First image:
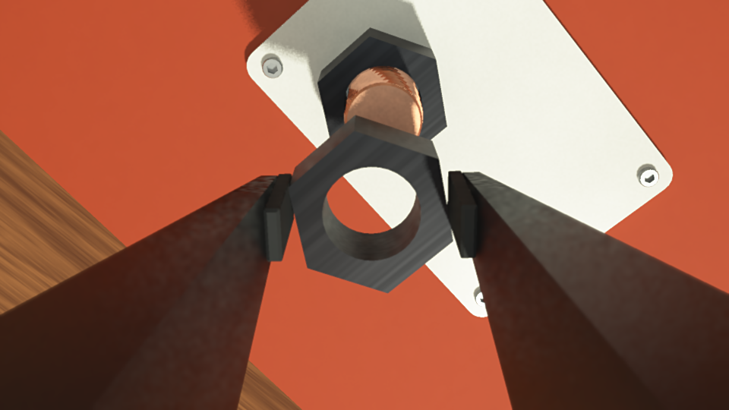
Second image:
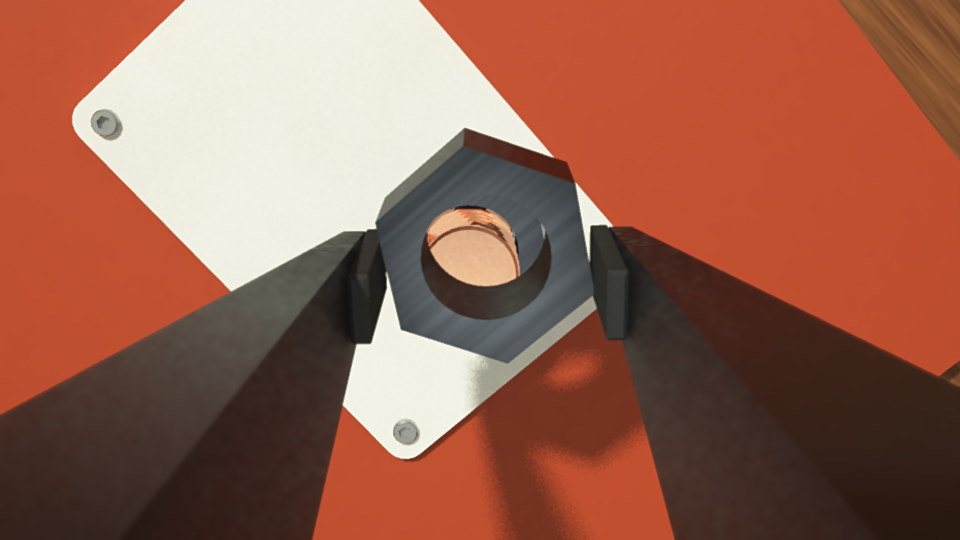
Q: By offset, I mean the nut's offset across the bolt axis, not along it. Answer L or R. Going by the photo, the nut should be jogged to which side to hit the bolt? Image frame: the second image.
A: L
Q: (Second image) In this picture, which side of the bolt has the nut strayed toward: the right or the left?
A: It has strayed toward the right.
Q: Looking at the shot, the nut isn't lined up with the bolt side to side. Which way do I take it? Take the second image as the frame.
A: Left
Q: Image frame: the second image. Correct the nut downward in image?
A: Yes
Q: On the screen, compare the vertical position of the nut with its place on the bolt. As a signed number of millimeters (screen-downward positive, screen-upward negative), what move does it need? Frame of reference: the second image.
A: +10 mm
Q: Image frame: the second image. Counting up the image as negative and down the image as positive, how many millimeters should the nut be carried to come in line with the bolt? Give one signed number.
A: +10 mm
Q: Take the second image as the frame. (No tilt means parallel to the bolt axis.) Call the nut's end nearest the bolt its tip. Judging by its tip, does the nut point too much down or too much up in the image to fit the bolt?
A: up
